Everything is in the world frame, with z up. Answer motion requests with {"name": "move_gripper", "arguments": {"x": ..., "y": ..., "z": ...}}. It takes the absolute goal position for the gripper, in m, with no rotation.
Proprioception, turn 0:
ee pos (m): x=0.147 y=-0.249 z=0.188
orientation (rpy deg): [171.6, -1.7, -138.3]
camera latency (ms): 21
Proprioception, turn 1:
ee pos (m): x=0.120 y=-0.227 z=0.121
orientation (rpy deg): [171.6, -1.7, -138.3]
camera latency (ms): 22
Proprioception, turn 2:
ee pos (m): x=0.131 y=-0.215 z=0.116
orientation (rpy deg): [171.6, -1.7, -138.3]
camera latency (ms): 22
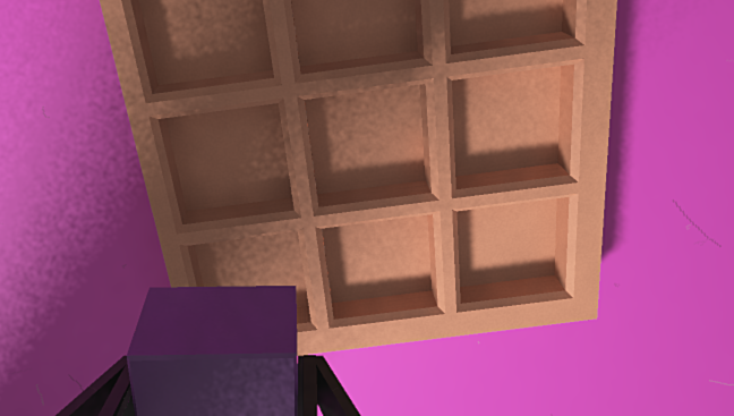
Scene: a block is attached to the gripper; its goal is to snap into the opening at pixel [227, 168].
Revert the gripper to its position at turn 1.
{"name": "move_gripper", "arguments": {"x": 0.120, "y": -0.227, "z": 0.121}}
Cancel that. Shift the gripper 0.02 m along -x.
{"name": "move_gripper", "arguments": {"x": 0.111, "y": -0.215, "z": 0.116}}
